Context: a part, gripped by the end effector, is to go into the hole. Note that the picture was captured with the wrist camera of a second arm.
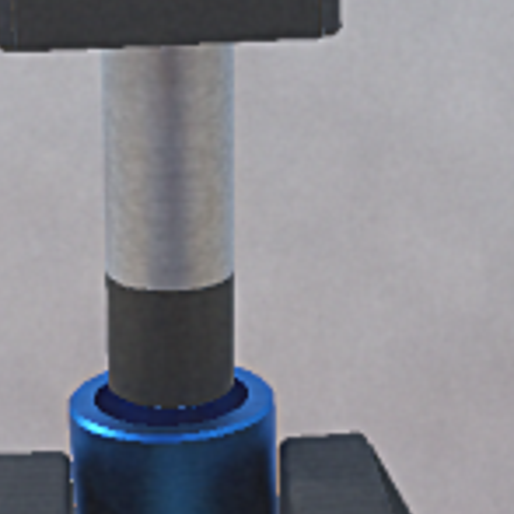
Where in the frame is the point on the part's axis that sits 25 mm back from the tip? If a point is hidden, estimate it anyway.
(167, 93)

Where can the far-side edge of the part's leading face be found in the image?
(170, 361)

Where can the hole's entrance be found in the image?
(171, 395)

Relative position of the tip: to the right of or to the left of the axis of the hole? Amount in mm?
0.0 mm

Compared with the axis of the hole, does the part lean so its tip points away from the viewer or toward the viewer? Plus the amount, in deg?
Away, 2 degrees

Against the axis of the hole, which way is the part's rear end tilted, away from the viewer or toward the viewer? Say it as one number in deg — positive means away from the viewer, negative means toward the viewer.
-2

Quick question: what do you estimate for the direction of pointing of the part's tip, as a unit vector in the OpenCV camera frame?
[0.02, 0.97, 0.26]

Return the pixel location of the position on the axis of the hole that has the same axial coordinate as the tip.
(170, 381)

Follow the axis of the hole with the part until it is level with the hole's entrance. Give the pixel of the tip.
(171, 398)

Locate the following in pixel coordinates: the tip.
(171, 385)

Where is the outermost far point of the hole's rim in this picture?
(169, 367)

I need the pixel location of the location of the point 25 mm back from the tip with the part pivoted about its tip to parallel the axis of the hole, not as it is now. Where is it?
(157, 91)

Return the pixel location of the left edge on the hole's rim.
(93, 398)

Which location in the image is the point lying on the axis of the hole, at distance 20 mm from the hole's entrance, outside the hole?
(160, 165)

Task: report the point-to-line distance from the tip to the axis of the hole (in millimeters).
0.7 mm
